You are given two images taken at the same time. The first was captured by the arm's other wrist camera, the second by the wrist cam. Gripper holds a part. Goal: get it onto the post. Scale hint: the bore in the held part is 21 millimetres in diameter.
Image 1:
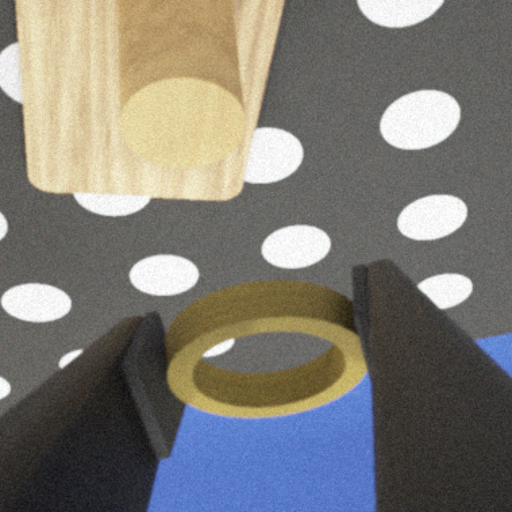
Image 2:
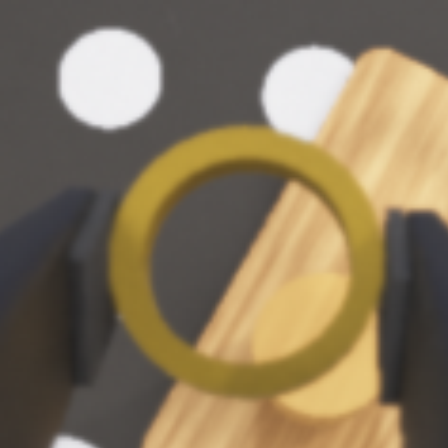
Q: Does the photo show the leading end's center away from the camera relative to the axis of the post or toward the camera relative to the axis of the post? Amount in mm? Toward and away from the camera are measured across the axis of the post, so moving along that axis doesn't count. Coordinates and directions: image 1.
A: 0 mm

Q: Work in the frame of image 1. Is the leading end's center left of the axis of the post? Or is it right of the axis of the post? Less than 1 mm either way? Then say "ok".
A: right

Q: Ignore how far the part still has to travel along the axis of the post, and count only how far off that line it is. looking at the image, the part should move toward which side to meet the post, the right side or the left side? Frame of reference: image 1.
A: the left side
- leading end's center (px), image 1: (265, 336)
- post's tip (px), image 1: (183, 125)
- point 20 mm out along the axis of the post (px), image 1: (190, 225)
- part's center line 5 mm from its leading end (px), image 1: (269, 367)
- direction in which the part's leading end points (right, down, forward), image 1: [-0.12, -0.87, 0.49]
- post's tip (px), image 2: (324, 344)
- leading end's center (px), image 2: (249, 269)
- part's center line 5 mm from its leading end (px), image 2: (247, 260)
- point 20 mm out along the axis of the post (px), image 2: (328, 324)
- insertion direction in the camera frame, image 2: [-0.01, 0.15, 0.99]
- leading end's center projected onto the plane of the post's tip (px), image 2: (261, 320)
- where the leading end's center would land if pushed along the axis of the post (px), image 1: (242, 123)

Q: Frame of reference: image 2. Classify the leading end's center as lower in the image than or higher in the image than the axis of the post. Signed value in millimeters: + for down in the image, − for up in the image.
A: -3
